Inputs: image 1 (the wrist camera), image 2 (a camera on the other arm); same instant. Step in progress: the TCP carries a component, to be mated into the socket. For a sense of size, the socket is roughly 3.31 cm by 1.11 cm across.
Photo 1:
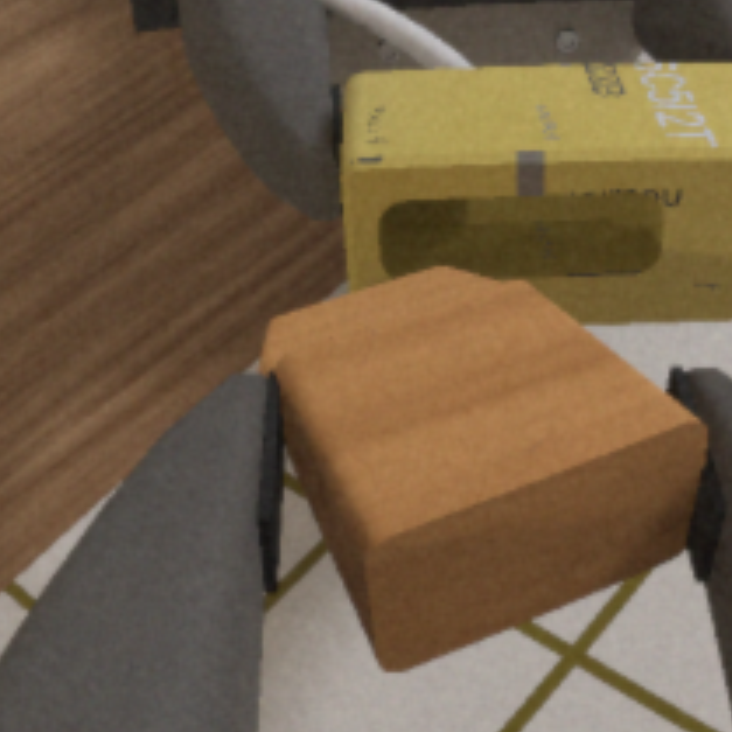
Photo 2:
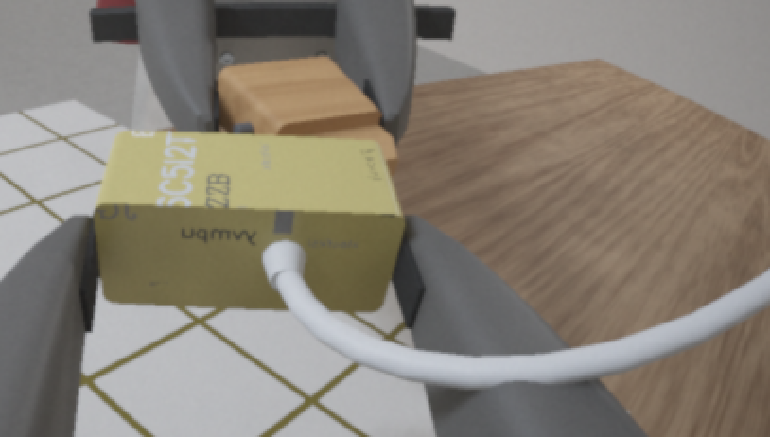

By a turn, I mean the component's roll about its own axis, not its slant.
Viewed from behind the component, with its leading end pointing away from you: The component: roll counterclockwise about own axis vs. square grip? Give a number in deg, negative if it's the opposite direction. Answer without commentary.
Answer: 5
